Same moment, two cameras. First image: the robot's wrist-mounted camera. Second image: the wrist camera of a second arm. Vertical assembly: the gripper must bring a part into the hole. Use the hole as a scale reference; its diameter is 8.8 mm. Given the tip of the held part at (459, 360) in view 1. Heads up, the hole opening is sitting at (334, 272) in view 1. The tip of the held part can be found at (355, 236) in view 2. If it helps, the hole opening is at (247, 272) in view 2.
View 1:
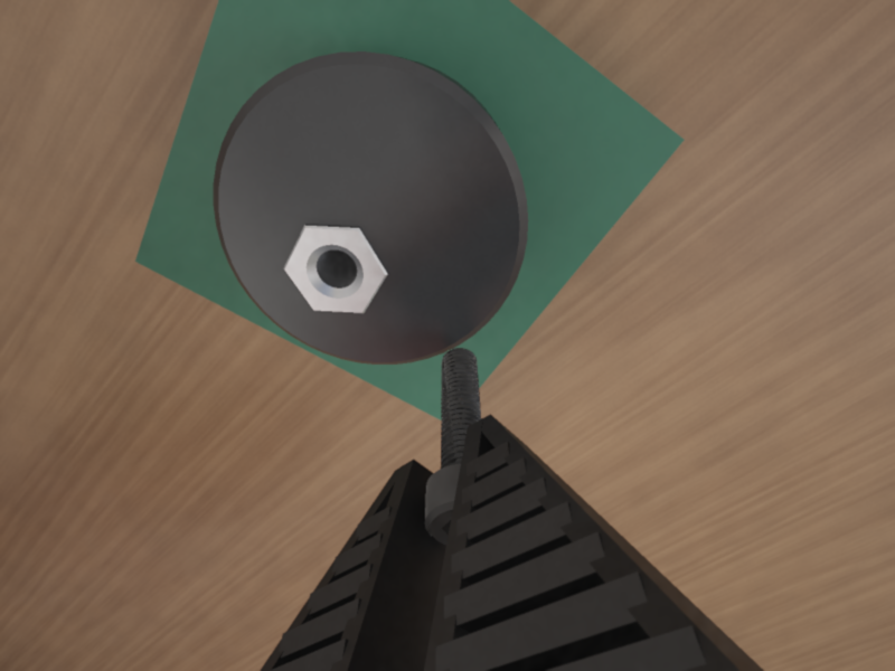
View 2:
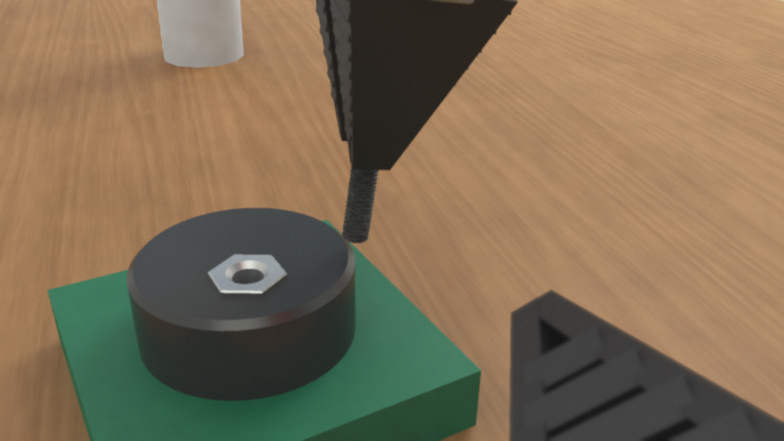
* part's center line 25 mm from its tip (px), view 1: (462, 448)
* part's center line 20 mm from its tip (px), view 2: (363, 176)
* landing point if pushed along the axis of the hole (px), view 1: (459, 352)

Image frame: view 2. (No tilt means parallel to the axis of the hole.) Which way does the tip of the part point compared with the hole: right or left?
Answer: Left

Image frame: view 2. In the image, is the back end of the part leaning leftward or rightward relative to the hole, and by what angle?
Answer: Rightward, 7°
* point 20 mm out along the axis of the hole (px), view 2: (241, 208)

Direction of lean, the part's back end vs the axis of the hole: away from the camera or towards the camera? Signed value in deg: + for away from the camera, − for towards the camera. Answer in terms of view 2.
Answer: -2
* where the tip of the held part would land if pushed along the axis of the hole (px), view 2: (355, 246)
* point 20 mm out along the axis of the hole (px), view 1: (307, 314)
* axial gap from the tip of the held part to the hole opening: 3.5 mm

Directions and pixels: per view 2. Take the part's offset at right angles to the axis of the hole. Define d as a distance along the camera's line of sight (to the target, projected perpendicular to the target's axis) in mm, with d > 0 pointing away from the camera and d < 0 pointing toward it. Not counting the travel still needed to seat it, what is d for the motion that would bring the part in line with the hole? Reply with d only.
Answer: -10.7

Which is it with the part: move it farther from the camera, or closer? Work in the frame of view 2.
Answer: Move it closer to the camera, 10.7 mm.
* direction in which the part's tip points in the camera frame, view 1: [0.00, -0.59, 0.81]
